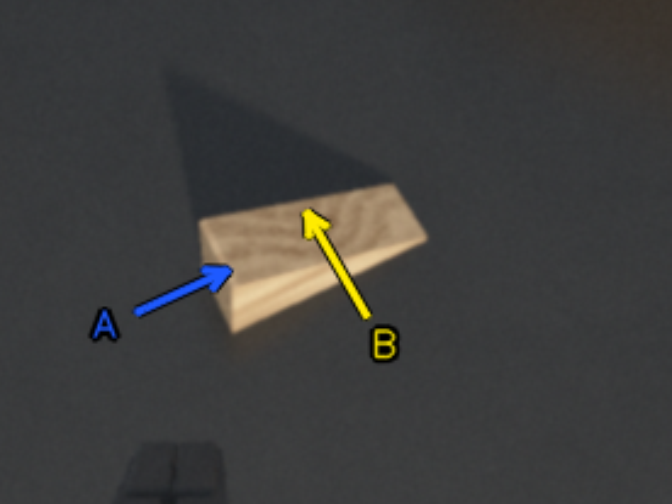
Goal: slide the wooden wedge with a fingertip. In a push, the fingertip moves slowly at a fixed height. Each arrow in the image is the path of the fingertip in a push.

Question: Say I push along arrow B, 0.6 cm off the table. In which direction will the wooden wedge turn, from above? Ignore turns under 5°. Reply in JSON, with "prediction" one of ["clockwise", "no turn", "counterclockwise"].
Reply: {"prediction": "counterclockwise"}
